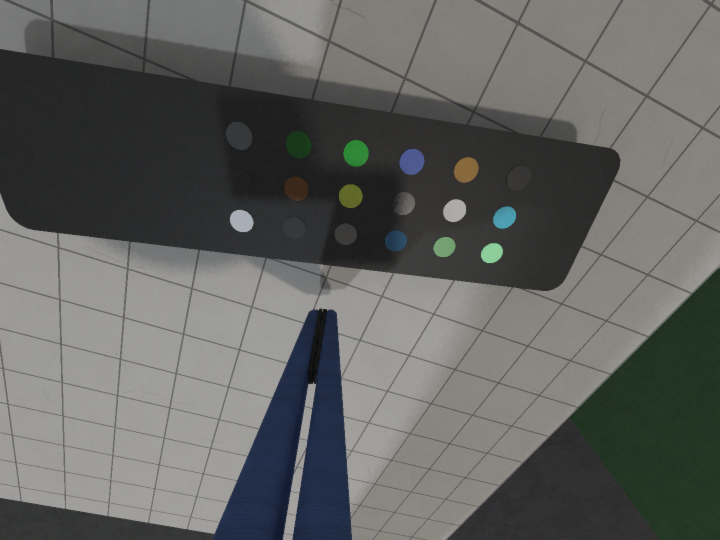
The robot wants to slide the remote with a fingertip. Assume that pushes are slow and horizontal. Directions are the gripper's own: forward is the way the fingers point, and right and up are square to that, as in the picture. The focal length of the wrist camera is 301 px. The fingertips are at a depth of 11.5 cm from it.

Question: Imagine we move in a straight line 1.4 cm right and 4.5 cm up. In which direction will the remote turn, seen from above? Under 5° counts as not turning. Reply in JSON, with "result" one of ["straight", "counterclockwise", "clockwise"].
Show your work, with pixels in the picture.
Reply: The push goes from (323, 314) to (365, 195).
In the picture, it goes mostly up.
The center of mass is at (313, 184).
The push's line passes right of the center of mass.
Pushing up, right of the center of mass, turns it counterclockwise.
Answer: {"result": "counterclockwise"}

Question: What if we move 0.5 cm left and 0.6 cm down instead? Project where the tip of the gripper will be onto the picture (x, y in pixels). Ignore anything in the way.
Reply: (311, 325)

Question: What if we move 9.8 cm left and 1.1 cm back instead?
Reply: (28, 327)

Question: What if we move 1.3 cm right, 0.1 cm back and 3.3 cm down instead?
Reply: (355, 380)

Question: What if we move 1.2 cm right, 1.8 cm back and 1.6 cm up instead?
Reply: (357, 303)
